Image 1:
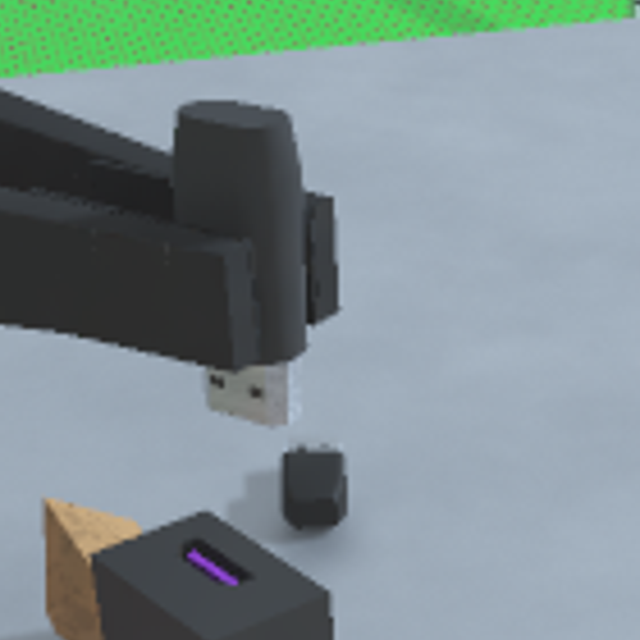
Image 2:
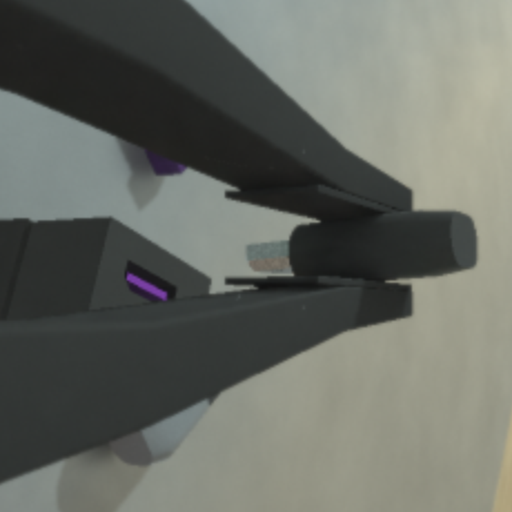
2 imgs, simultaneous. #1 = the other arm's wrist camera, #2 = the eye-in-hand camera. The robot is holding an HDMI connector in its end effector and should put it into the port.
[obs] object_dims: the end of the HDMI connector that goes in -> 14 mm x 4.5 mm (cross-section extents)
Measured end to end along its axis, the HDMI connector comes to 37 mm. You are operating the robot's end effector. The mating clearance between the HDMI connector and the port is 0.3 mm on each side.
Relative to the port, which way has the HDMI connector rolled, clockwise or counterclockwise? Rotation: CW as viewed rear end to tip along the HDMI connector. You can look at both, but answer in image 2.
Counterclockwise
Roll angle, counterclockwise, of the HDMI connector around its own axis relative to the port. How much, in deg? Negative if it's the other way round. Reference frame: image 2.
18
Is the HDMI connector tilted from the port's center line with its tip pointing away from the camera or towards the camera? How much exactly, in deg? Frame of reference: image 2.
0°
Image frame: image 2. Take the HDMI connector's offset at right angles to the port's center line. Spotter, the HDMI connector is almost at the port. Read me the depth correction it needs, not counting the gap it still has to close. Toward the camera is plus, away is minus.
+6 mm
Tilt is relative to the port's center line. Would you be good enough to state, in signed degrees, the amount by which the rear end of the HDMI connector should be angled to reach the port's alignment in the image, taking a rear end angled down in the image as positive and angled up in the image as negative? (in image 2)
+4°
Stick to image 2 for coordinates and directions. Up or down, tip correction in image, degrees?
Up 4°
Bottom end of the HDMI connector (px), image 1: (248, 413)
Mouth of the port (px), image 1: (211, 562)
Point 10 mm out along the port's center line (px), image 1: (204, 497)
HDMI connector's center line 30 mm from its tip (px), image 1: (236, 174)
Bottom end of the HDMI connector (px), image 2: (267, 260)
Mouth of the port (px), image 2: (150, 286)
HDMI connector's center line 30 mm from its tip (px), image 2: (424, 244)
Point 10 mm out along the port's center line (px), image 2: (195, 286)
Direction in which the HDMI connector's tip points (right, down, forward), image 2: [-0.92, 0.06, 0.39]
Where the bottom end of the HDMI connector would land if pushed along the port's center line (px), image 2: (169, 263)
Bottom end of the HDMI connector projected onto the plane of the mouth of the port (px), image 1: (261, 558)
